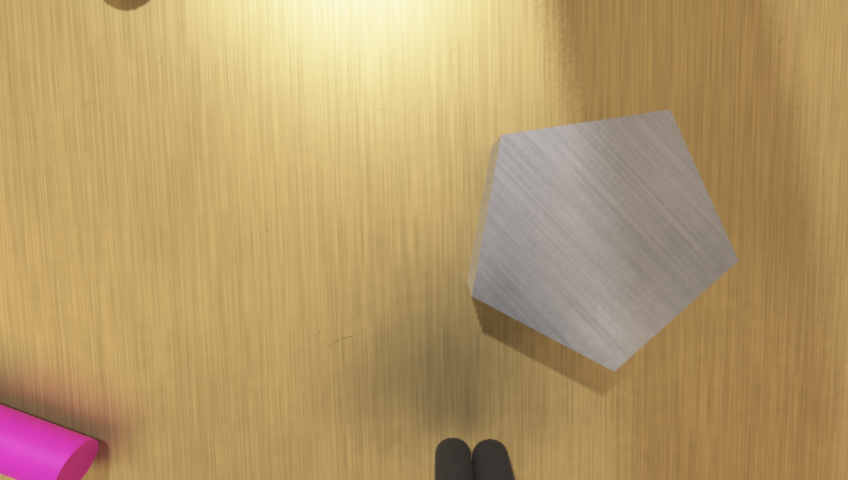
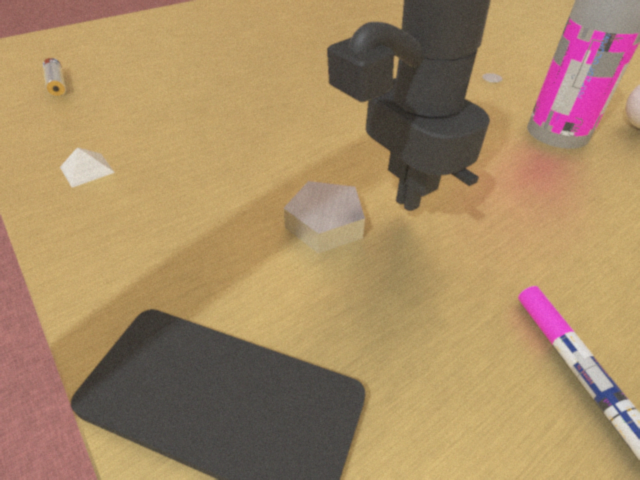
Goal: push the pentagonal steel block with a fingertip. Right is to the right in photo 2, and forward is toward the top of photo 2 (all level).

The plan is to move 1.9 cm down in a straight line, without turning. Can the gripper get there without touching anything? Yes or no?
No
